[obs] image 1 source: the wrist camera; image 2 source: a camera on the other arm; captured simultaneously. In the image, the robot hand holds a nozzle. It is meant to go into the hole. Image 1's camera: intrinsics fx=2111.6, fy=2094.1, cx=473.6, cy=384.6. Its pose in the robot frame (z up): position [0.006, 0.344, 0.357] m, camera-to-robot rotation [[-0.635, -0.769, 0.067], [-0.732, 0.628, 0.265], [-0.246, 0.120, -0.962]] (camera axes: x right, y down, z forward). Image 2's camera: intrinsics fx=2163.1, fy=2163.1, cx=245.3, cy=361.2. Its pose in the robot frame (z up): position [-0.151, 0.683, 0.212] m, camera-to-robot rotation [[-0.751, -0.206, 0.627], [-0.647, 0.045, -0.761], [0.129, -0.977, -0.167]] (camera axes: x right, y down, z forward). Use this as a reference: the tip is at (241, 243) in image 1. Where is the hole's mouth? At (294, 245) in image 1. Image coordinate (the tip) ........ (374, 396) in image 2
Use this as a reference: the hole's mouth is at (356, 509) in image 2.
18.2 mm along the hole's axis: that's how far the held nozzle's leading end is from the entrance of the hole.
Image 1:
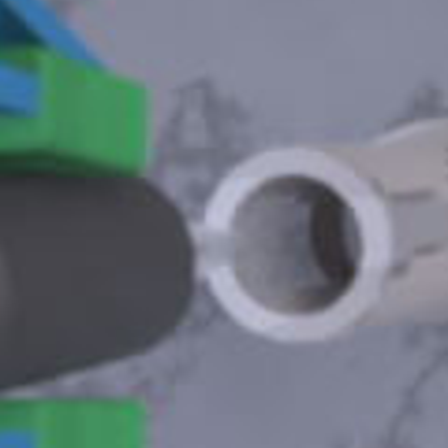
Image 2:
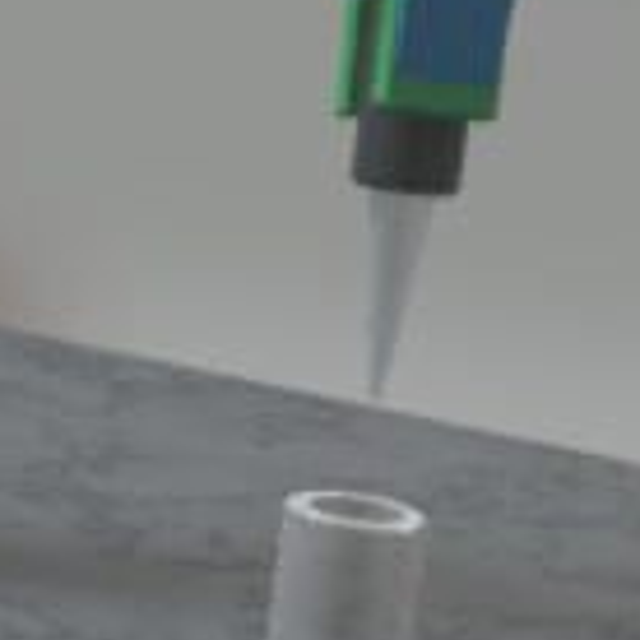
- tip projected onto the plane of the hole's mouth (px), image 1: (299, 234)
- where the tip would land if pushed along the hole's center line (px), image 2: (358, 507)
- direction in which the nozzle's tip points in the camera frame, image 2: [-0.13, 0.98, 0.17]
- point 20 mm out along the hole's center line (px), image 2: (374, 386)
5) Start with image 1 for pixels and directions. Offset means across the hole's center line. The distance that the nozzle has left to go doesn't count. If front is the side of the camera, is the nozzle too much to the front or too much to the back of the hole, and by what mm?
Too much to the front, 0.8 mm.
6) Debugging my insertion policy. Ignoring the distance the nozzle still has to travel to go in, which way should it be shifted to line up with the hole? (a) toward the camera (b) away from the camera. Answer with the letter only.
b
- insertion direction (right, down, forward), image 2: [-0.13, 0.98, 0.17]
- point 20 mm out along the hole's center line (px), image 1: (230, 256)
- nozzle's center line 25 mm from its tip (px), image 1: (145, 258)
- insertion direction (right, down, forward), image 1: [0.25, -0.12, 0.96]
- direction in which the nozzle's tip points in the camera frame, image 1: [0.25, -0.12, 0.96]
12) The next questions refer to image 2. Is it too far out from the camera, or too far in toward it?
Too far out from the camera, 1.3 mm.
